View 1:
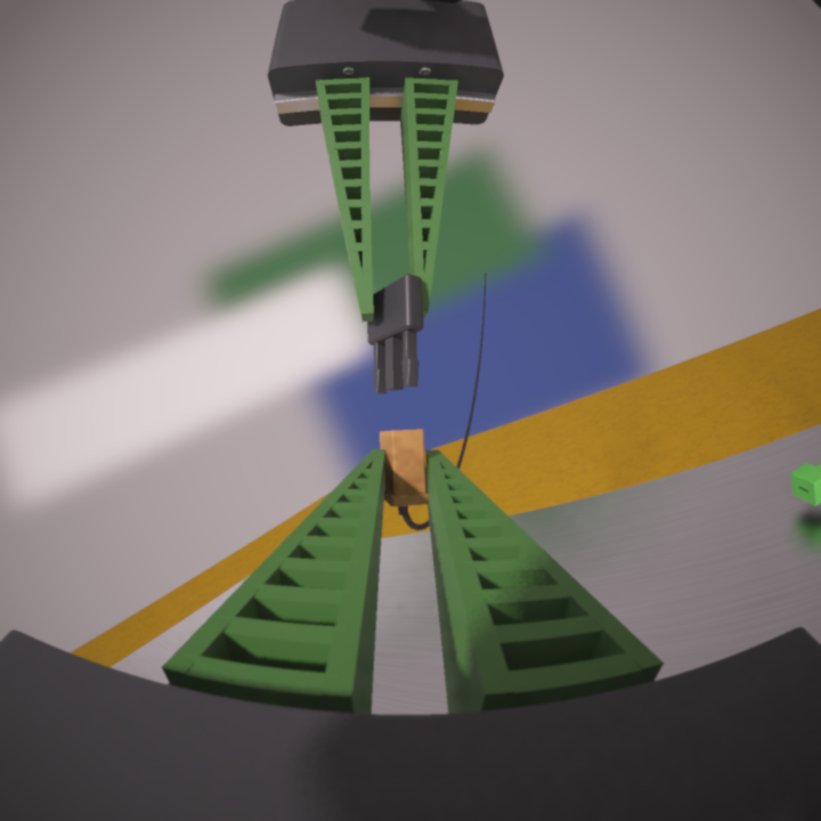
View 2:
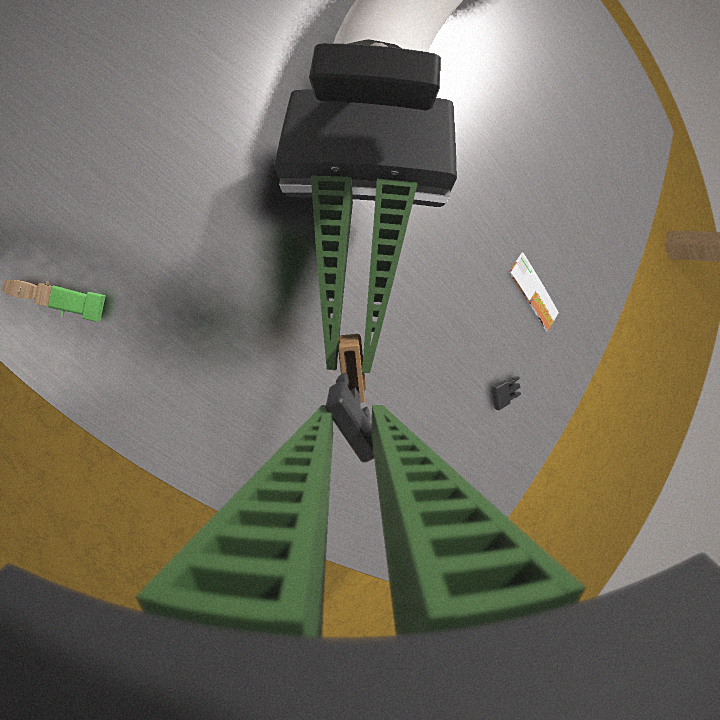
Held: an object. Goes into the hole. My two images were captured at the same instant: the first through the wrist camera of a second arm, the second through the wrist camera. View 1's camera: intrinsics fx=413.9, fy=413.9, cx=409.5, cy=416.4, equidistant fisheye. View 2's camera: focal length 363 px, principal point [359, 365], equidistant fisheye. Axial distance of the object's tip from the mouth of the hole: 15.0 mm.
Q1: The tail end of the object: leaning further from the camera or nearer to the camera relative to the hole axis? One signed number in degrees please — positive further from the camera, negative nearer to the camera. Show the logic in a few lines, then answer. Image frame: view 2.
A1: If it were straight, the object would be seen about 20° from end-on
It's seen about 22° from end-on
Its tail end leans 22 - 20 = 2° further from the camera, so its tip points nearer to the camera
=> 2
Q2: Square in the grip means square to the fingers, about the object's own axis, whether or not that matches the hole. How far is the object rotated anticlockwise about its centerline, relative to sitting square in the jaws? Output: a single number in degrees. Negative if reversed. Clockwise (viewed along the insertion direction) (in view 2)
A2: 31
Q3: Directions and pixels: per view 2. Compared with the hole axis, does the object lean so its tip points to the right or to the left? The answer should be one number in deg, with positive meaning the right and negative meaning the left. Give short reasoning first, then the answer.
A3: Tip at [353, 393]
30 mm back along its center line: [352, 421]
If it were straight, that would be at [354, 419]
The difference has a component of 1.8 px to the left
At about 2.48 px/mm, that's 1.8 / 2.48 = 0.7 mm
Its tail end leans asin(0.7 / 30) = 1° that way, so its tip points to the right
=> 1
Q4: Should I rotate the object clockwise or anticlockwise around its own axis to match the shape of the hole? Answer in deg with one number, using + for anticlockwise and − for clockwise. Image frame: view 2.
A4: -24
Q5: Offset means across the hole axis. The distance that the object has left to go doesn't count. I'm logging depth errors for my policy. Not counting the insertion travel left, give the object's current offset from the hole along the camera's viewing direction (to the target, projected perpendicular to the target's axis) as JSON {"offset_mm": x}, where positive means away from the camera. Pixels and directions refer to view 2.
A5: {"offset_mm": 4.7}
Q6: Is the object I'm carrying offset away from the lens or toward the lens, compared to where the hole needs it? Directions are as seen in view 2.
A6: It's offset away from the lens.
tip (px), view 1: [394, 390]
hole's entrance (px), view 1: [399, 430]
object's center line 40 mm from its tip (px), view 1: [393, 288]
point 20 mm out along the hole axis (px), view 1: [397, 374]
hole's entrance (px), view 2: [352, 375]
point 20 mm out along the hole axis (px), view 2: [352, 387]
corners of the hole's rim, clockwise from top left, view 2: [343, 351], [354, 350], [360, 398], [349, 399]
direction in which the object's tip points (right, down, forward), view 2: [0.00, -0.30, 0.96]
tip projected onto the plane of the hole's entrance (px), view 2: [353, 384]
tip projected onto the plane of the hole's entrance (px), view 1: [396, 430]
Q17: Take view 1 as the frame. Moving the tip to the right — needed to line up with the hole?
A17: yes
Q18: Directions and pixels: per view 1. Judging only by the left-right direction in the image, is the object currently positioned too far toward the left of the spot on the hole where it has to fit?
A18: Yes
